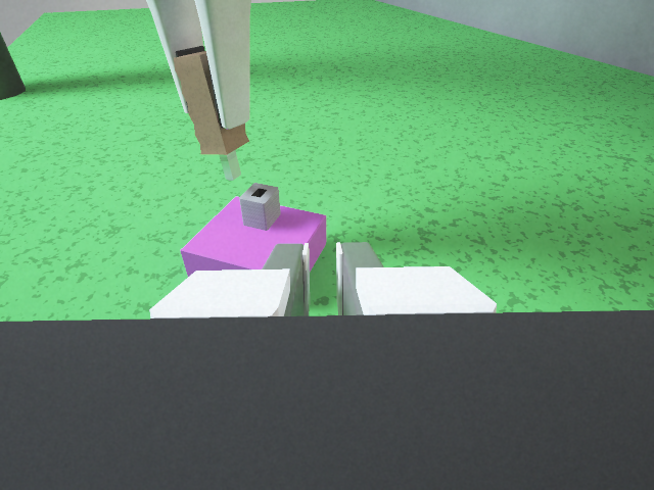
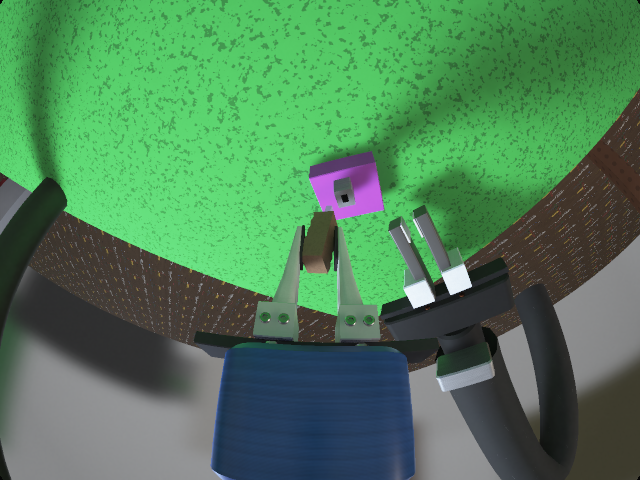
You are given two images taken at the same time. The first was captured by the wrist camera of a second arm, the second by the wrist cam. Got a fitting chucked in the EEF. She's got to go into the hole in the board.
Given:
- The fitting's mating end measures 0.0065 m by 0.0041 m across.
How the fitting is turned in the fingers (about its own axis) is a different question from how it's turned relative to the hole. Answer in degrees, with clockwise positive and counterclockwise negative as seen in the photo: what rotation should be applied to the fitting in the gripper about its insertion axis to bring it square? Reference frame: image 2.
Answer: +16°
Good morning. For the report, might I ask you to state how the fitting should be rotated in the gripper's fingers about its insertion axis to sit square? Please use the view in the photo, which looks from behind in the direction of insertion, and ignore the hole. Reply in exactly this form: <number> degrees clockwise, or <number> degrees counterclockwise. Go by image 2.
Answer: 16 degrees clockwise
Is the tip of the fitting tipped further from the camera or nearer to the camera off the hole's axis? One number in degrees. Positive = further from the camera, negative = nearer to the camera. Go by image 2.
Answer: 2
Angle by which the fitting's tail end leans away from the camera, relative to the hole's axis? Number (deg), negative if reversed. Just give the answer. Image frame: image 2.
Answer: -2
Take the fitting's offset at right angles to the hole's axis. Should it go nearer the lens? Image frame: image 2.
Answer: Yes
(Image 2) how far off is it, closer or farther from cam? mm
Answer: farther, 4 mm
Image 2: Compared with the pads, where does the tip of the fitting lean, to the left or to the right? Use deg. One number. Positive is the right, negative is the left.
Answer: 11
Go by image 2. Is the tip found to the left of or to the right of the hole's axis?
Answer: Left
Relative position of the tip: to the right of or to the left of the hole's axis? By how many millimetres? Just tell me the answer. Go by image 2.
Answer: Left, 11 mm
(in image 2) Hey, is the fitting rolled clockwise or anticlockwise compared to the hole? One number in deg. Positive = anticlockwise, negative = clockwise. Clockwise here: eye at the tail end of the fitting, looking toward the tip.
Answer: -3
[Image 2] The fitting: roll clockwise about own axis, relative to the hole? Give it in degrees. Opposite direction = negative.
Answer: 3
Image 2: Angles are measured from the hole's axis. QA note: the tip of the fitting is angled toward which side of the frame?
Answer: Right
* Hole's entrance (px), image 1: (259, 192)
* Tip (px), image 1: (234, 177)
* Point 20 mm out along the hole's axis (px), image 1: (254, 152)
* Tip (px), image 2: (330, 208)
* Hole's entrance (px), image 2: (344, 198)
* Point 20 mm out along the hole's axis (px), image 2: (346, 217)
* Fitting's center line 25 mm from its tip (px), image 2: (323, 233)
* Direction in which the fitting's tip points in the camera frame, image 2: [0.21, -0.71, 0.67]
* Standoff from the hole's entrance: 6 mm
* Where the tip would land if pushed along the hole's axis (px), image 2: (330, 203)
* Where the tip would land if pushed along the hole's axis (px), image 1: (235, 189)
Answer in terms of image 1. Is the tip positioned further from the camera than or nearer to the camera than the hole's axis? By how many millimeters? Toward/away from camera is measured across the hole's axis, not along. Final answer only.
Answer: Further, 5 mm
